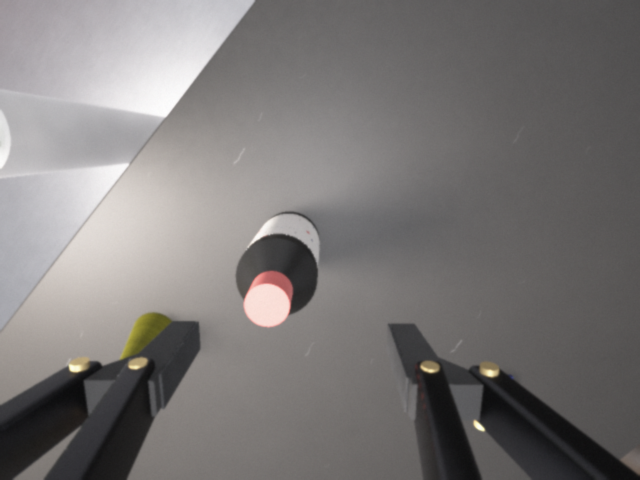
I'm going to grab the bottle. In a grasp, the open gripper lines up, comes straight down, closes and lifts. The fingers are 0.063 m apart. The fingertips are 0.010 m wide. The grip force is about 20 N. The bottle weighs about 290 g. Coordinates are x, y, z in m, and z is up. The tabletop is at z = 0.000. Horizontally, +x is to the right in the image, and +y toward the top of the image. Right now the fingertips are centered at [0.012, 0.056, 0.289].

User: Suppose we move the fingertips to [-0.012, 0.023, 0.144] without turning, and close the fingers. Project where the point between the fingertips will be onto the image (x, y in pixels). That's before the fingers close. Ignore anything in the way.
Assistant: [274, 285]

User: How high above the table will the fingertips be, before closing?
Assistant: 0.144 m

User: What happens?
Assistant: It's held firmly, and lifts cleanly.

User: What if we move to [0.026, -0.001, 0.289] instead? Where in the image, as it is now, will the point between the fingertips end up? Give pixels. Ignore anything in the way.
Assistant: [333, 478]

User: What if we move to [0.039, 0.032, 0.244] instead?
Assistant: [361, 342]
